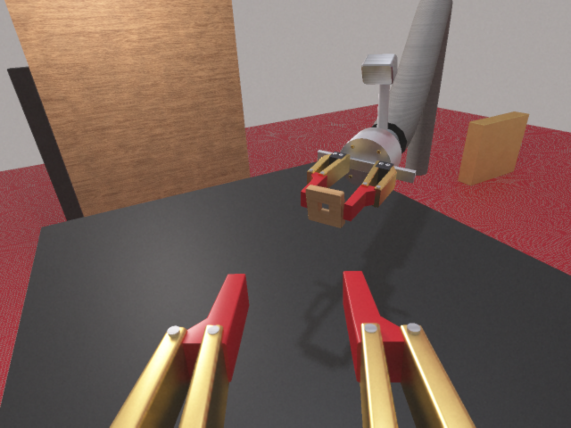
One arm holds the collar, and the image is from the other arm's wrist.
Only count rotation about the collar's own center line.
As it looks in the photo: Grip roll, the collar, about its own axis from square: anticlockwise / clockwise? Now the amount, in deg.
4 degrees anticlockwise

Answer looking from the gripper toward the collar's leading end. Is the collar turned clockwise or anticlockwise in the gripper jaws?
Clockwise
